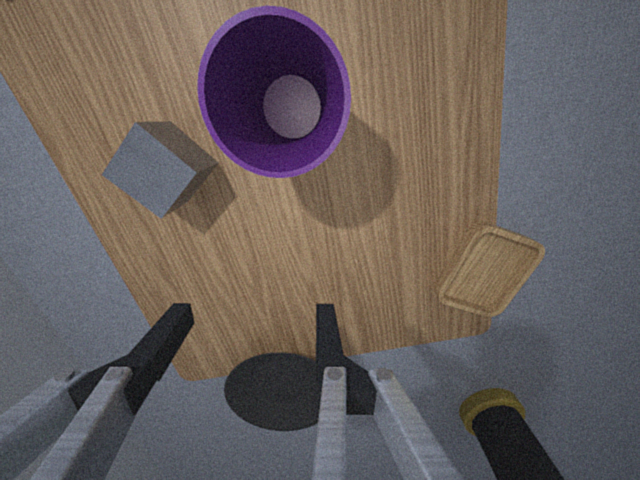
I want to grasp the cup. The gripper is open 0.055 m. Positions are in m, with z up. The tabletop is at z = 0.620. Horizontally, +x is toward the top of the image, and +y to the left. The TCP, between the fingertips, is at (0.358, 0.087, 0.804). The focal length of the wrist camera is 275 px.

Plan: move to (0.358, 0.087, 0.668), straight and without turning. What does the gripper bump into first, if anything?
Nothing
